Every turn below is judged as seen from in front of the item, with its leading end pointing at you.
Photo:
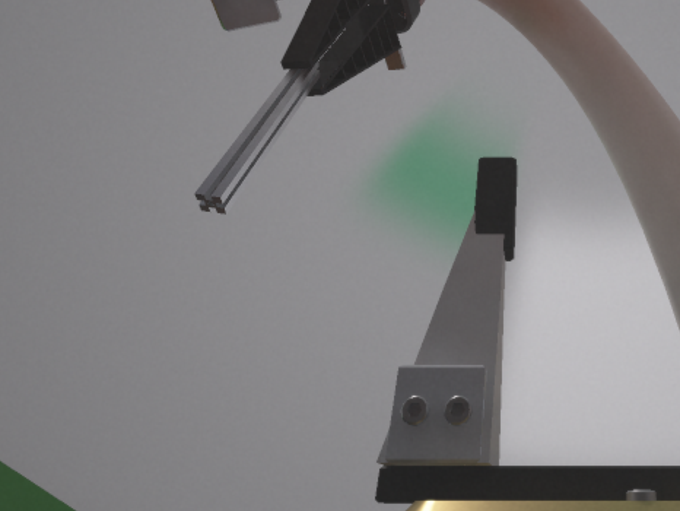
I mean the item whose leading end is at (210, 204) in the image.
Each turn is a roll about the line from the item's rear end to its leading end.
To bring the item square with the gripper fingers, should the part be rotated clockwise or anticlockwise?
Anticlockwise
